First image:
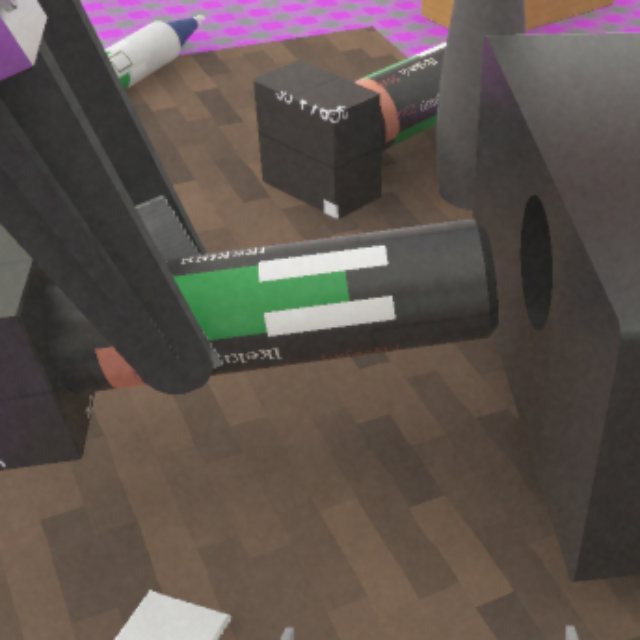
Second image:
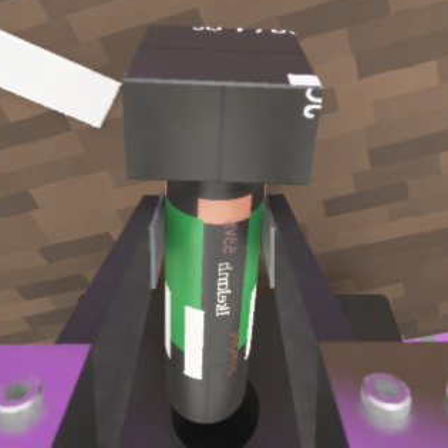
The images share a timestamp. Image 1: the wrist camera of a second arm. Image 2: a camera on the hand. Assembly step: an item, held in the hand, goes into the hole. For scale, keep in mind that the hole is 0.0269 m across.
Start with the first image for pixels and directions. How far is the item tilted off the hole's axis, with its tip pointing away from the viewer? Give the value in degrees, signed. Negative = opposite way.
-5

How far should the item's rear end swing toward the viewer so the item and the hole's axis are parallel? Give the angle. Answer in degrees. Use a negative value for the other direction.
5

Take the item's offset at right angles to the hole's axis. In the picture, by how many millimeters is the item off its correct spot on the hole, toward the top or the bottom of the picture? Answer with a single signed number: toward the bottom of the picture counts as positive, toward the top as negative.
+2.3 mm

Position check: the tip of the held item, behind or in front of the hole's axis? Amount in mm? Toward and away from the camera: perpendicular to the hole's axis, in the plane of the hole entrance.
in front, 1.9 mm

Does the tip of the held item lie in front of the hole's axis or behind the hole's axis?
in front

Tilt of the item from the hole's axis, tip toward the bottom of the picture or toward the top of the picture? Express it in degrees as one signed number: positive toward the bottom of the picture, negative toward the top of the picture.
-5

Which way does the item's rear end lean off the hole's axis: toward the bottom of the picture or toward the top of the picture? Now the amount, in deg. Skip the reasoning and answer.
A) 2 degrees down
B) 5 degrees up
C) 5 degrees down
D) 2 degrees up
C
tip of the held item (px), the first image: (490, 277)
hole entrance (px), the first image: (535, 263)
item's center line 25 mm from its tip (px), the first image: (364, 294)
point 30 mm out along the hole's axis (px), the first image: (385, 271)
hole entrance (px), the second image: (215, 406)
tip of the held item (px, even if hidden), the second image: (205, 386)
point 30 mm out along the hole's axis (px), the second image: (215, 349)
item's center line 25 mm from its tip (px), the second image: (208, 326)
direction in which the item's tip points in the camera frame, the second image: [-0.05, 0.91, 0.42]
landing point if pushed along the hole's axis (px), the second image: (205, 403)
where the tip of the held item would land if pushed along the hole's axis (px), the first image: (538, 275)

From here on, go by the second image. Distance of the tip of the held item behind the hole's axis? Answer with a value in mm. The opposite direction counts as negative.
0.9
